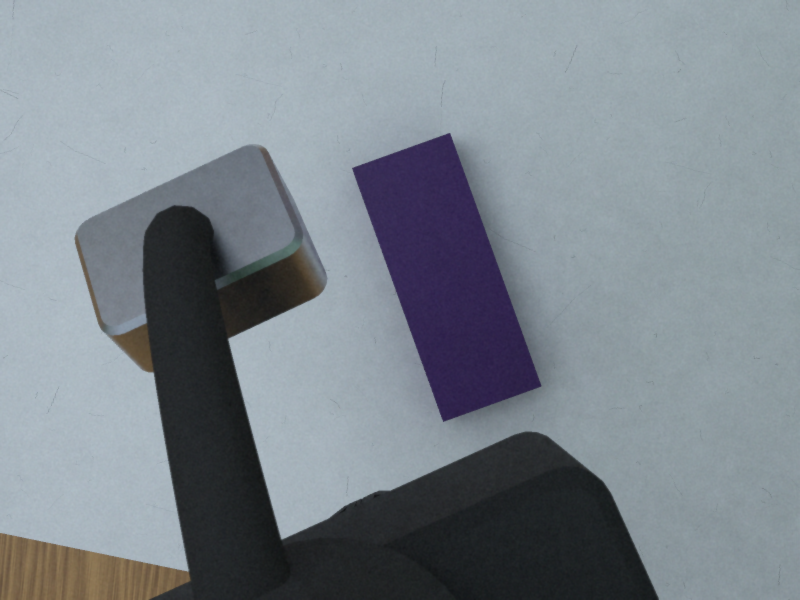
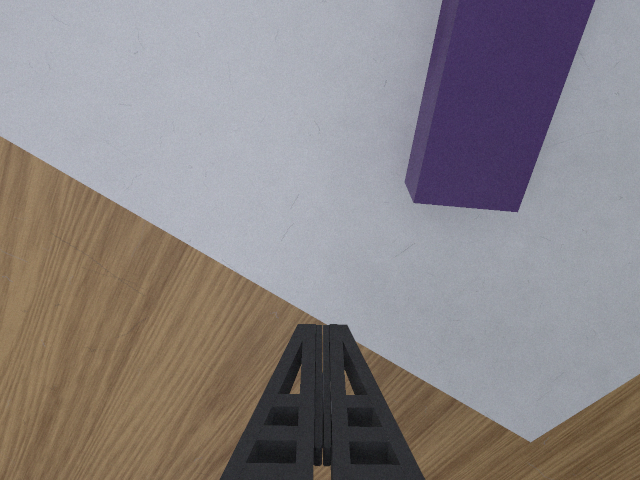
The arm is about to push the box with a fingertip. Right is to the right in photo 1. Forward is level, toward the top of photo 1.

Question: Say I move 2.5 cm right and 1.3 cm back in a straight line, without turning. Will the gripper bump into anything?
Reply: No
